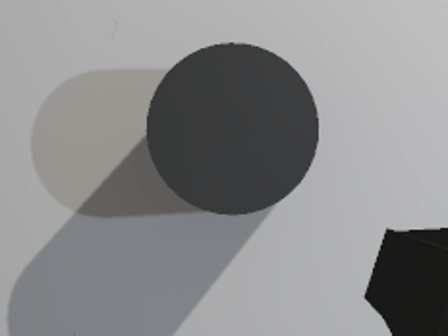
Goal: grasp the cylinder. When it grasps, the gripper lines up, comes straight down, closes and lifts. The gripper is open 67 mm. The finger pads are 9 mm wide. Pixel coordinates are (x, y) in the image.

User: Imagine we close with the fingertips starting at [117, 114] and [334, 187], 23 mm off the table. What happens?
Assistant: It's held firmly, and lifts cleanly.
